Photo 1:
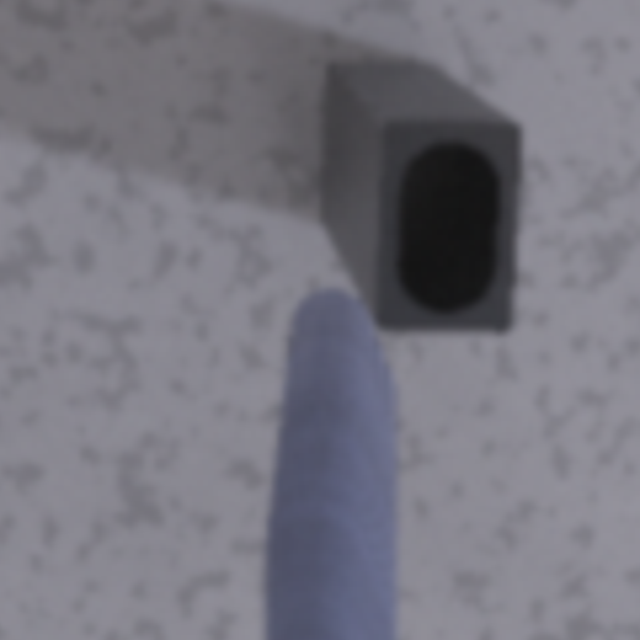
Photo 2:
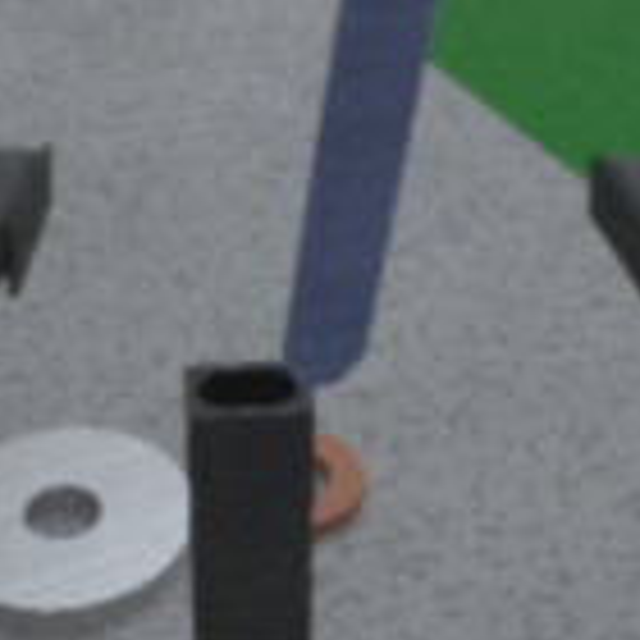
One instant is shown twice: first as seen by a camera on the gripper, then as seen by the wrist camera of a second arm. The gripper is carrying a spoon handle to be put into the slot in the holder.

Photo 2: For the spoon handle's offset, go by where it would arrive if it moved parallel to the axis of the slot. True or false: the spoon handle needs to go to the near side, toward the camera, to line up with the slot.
False
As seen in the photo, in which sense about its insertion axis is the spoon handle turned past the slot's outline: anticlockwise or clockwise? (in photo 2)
anticlockwise
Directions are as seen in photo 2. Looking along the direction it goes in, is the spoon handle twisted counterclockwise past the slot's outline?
Yes.
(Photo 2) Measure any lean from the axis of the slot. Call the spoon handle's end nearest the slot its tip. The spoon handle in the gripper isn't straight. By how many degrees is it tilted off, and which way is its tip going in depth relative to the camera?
4°, tip away from the camera
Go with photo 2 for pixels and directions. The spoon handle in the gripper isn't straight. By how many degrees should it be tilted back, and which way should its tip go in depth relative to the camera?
4°, tip toward the camera
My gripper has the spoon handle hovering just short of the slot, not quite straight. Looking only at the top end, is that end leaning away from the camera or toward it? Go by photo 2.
Toward the camera.
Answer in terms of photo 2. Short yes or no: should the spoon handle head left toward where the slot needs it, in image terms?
Yes
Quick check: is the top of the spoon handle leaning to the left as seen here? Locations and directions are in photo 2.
No.
